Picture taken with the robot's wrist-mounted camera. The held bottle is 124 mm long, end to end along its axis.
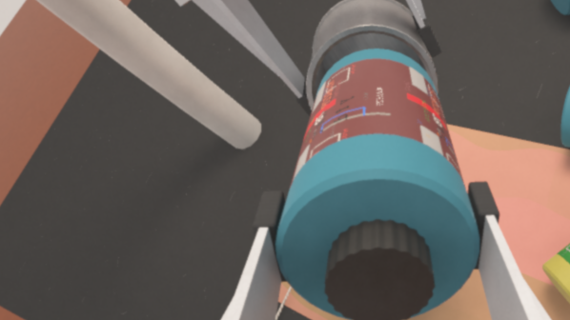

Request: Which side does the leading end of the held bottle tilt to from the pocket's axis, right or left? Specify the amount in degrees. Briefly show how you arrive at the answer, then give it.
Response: Leading end at (378, 108)
50 mm back along its center line: (378, 157)
If it were straight, that would be at (381, 161)
The difference has a component of 2.8 px left
At about 2.43 px/mm, that's 2.8 / 2.43 = 1.2 mm
Its tail end leans asin(1.2 / 50) = 1° that way, so its leading end points right
So: 1 degree right

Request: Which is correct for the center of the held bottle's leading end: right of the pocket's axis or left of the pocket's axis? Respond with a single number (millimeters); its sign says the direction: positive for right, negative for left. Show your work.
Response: Leading end at (378, 108), pocket at (373, 92)
Gap along the axis ≈ 25.6 mm
Pushed straight in, it lands at (376, 88)
Its miss has a component of 3.6 px right
Scale that way ≈ 1.82 px/mm
Offset = 3.6 / 1.82 = 2.0 mm
So: 2.0

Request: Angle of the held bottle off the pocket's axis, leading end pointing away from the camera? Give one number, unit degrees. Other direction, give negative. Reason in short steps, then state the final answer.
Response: Leading end at (378, 108)
50 mm back along its center line: (378, 157)
If it were straight, that would be at (381, 161)
The difference has a component of 3.7 px towards the camera
At about 2.06 px/mm, that's 3.7 / 2.06 = 1.8 mm
Its tail end leans asin(1.8 / 50) = 2° that way, so its leading end points away from the camera
So: 2

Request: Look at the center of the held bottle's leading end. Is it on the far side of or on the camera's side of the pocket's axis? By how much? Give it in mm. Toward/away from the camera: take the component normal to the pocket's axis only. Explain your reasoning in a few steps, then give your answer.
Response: Leading end at (378, 108), pocket at (373, 92)
Gap along the axis ≈ 25.6 mm
Pushed straight in, it lands at (376, 88)
Its miss has a component of 4.0 px towards the camera
Scale that way ≈ 1.72 px/mm
Offset = 4.0 / 1.72 = 2.3 mm
So: 2.3 mm to the camera's side
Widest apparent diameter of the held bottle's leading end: 114 px
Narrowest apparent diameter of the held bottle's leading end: 106 px
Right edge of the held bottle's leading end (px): (434, 107)
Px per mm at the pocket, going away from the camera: 1.7
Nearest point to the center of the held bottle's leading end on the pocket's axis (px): (374, 113)
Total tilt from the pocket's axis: 2 degrees
